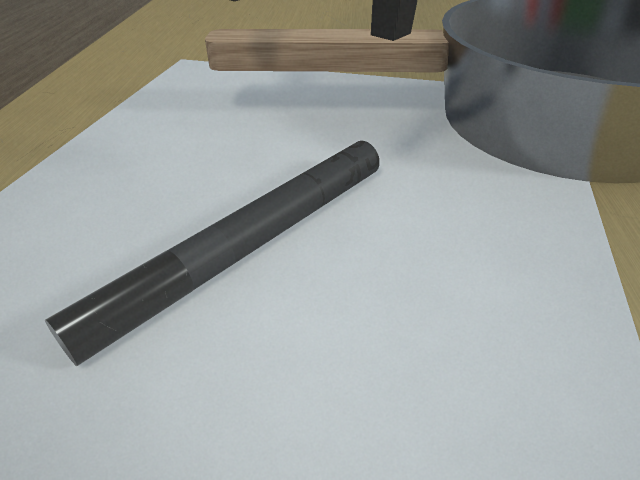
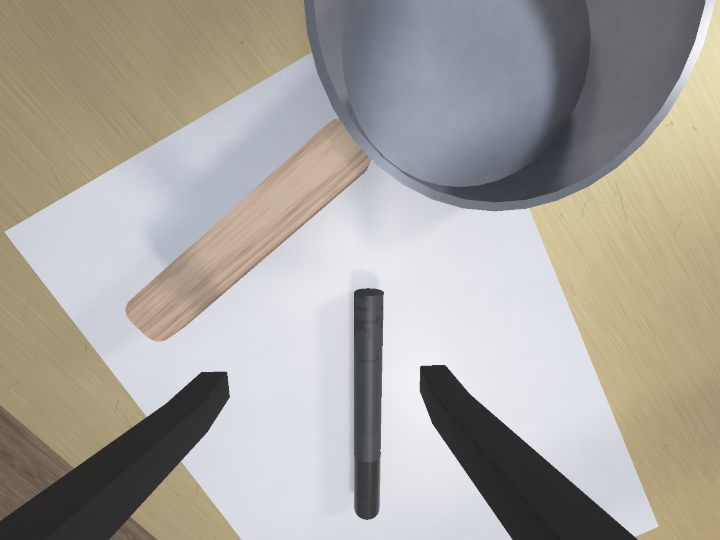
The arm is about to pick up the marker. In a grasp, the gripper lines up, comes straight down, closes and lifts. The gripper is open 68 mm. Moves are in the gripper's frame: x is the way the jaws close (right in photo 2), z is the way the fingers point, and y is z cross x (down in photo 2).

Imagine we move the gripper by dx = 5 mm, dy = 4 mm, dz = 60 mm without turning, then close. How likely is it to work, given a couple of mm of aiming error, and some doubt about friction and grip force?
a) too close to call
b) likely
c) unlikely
a

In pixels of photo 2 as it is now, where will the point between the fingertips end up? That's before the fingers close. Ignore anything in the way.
(342, 329)

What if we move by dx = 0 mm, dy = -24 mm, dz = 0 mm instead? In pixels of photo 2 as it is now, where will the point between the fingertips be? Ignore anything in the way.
(322, 318)

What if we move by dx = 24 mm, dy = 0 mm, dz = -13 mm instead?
(396, 402)
